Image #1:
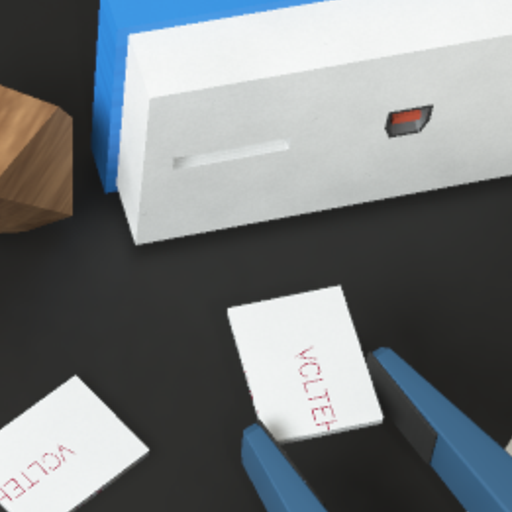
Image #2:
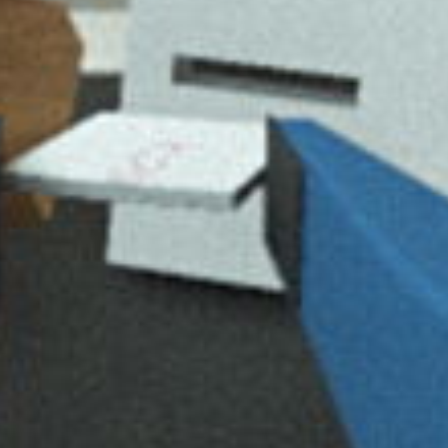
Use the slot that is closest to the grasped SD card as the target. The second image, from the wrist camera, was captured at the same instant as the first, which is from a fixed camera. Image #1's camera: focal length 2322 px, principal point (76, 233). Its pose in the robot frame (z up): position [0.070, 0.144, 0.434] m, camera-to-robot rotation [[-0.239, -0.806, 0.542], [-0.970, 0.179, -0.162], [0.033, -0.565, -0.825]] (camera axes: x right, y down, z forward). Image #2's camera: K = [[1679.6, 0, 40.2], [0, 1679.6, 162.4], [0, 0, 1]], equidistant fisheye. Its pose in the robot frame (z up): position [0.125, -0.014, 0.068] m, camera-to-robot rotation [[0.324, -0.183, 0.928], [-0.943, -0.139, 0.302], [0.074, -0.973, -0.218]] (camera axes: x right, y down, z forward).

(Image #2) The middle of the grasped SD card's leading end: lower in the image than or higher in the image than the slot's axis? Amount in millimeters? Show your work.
Leading end at (200, 129), slot at (264, 81)
Gap along the axis ≈ 38.1 mm
Pushed straight in, it lands at (266, 83)
Its miss has a component of 2.2 px toward the bottom of the picture
Scale that way ≈ 7.27 px/mm
Offset = 2.2 / 7.27 = 0.3 mm
Final answer: 0.3 mm lower

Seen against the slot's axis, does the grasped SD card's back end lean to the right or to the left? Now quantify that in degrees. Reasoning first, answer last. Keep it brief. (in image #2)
Leading end at (200, 129)
30 mm back along its center line: (120, 186)
If it were straight, that would be at (129, 179)
The difference has a component of 8.4 px to the left
At about 9.85 px/mm, that's 8.4 / 9.85 = 0.9 mm
Its back end leans asin(0.9 / 30) = 2° that way, so its leading end points to the right
Final answer: 2° left

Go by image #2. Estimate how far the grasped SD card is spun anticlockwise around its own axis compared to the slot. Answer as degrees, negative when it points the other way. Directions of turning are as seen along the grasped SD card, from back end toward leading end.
4

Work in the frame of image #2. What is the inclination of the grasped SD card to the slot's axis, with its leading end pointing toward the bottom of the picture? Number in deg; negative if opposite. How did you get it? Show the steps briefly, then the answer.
Leading end at (200, 129)
30 mm back along its center line: (120, 186)
If it were straight, that would be at (129, 179)
The difference has a component of 6.9 px toward the bottom of the picture
At about 10.01 px/mm, that's 6.9 / 10.01 = 0.7 mm
Its back end leans asin(0.7 / 30) = 1° that way, so its leading end points toward the top of the picture
Final answer: -1
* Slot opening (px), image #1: (231, 153)
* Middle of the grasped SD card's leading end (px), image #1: (283, 298)
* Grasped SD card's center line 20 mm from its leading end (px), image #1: (309, 381)
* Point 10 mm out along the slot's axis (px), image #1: (244, 190)
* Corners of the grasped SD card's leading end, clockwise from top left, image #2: (101, 113), (303, 127), (303, 145), (101, 130)
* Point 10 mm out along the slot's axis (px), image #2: (249, 91)
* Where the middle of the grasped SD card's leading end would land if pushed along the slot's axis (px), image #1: (232, 154)

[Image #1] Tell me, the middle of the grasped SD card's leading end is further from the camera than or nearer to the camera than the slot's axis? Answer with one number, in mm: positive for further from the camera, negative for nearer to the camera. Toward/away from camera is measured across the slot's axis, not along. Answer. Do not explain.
0.4
